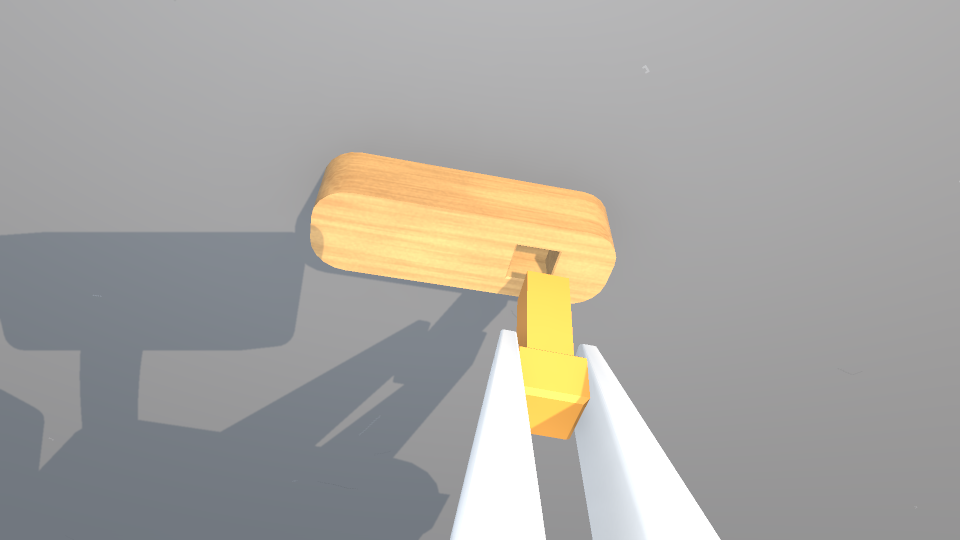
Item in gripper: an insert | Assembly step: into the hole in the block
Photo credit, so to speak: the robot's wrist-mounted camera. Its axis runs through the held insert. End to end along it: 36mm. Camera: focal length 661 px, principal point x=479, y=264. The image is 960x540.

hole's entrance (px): x=532, y=265
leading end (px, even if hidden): x=542, y=287
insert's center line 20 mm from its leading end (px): x=543, y=353
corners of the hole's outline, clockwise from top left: x=517, y=245, x=559, y=252, x=547, y=283, x=506, y=277
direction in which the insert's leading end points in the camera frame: [0.06, -0.65, 0.76]
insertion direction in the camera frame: [0.00, -0.67, 0.74]
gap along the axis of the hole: 3 mm
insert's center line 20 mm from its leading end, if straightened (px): x=549, y=354
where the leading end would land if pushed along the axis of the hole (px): x=541, y=278

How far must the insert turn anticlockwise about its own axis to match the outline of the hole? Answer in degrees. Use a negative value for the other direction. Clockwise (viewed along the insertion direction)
-0.7

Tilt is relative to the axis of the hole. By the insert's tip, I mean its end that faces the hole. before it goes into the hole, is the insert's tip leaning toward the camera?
no

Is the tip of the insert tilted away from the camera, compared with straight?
Yes

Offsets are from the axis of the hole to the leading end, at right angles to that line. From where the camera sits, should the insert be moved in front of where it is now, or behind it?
in front

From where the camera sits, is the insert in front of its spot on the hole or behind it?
behind

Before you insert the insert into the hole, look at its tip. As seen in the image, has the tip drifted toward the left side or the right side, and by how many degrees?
The right side, 3.0 degrees

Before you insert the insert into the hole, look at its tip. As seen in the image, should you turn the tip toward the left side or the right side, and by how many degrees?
The left side, 3.0 degrees

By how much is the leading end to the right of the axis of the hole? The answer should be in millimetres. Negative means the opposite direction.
+2

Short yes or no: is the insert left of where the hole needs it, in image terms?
No
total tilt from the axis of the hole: 3.5 degrees
